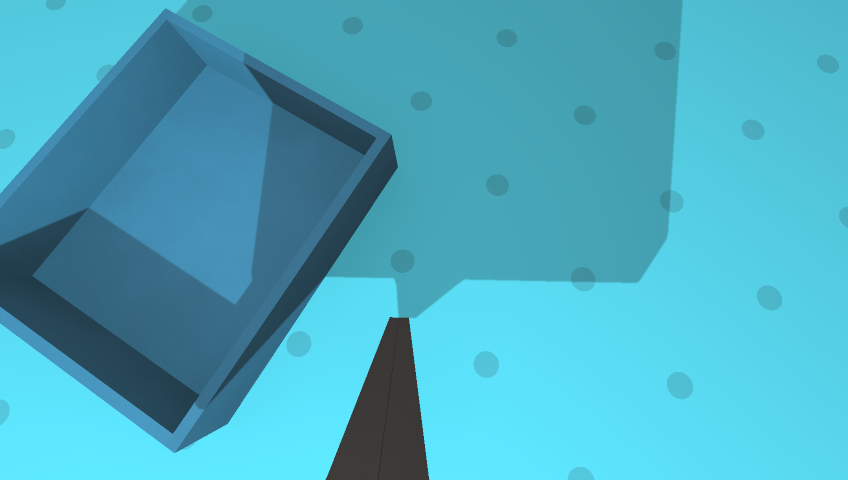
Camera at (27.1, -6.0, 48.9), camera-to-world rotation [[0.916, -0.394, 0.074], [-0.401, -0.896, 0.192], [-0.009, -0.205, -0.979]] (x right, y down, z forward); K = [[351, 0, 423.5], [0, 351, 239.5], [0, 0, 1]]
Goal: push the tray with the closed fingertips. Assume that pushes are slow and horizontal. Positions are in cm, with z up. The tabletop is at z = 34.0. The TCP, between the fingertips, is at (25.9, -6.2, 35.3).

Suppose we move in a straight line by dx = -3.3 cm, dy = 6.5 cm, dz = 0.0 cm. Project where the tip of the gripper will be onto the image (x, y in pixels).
(262, 214)

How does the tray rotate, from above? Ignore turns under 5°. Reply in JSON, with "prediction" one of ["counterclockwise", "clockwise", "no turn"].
{"prediction": "counterclockwise"}

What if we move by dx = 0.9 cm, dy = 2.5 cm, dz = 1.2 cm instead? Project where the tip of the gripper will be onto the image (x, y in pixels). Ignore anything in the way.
(394, 256)
